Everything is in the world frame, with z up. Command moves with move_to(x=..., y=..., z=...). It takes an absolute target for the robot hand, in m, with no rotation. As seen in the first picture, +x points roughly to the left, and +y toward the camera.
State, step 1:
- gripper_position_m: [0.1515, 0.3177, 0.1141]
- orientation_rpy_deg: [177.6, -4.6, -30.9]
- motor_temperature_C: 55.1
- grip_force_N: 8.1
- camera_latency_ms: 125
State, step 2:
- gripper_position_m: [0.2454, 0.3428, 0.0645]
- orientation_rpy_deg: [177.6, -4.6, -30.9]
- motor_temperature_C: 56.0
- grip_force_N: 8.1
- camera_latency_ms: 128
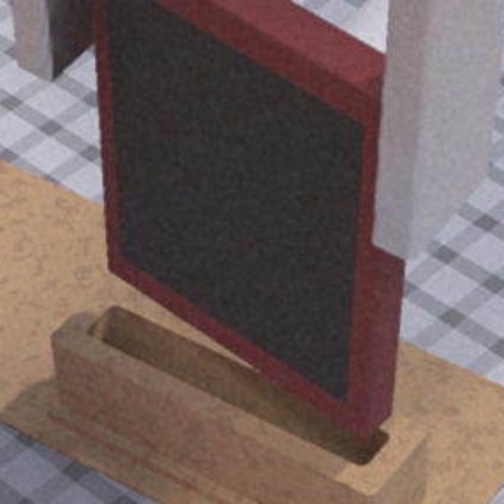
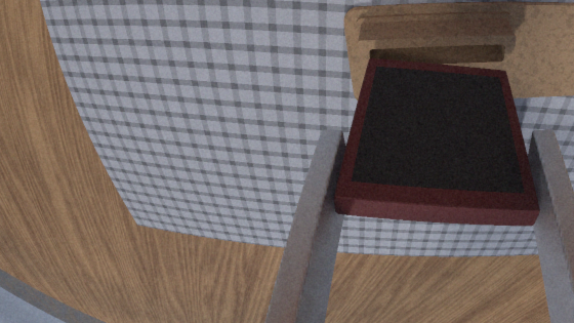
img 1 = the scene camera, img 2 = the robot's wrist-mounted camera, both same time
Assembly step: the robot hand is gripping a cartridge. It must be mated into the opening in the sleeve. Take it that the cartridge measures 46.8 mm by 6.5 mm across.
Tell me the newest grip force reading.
8.1 N
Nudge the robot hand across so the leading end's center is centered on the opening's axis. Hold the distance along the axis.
move_to(x=0.2472, y=0.3445, z=0.0645)
